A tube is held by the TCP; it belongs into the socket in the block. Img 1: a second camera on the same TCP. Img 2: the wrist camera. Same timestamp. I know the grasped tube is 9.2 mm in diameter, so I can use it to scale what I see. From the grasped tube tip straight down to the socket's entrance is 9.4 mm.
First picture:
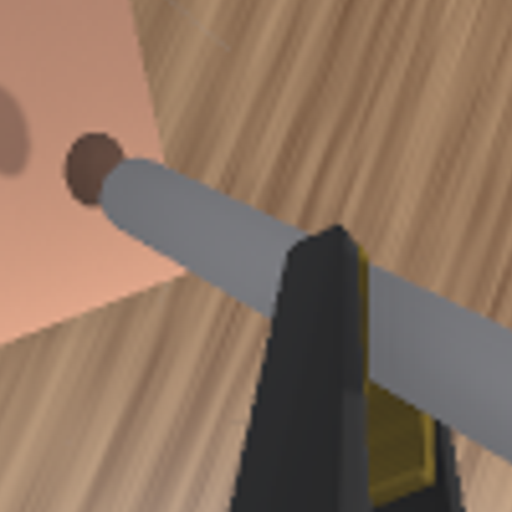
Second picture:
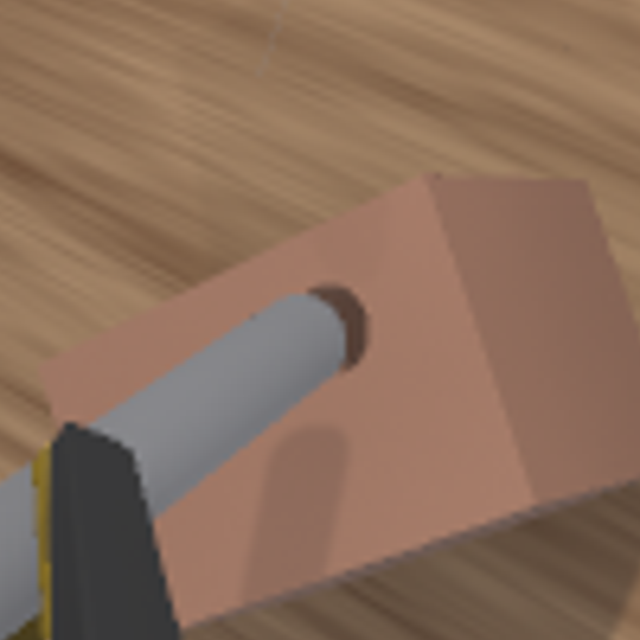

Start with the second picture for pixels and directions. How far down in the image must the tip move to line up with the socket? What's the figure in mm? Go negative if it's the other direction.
-0.7

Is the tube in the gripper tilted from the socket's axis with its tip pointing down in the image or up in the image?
Up

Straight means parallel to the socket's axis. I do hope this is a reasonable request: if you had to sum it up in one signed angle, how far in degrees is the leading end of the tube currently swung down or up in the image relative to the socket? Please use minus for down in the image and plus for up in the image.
+13°

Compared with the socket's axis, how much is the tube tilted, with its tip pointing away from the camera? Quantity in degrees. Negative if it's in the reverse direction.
13

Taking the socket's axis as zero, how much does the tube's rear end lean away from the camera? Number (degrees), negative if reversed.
-13

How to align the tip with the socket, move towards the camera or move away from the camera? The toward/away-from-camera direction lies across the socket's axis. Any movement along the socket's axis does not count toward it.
Away

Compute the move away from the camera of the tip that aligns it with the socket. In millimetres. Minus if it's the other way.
3.1
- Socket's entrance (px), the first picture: [96, 170]
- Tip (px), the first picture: [136, 194]
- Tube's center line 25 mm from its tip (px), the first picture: [226, 242]
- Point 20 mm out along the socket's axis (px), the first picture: [196, 167]
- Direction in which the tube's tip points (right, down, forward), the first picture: [-0.51, -0.19, 0.84]
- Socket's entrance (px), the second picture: [330, 329]
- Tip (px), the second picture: [302, 339]
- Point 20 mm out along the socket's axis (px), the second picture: [209, 341]
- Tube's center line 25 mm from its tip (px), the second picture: [198, 415]
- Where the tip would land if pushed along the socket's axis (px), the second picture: [356, 334]
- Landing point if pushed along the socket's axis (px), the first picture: [91, 195]

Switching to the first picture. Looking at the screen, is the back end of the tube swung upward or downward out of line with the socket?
downward

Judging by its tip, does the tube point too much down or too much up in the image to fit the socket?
up
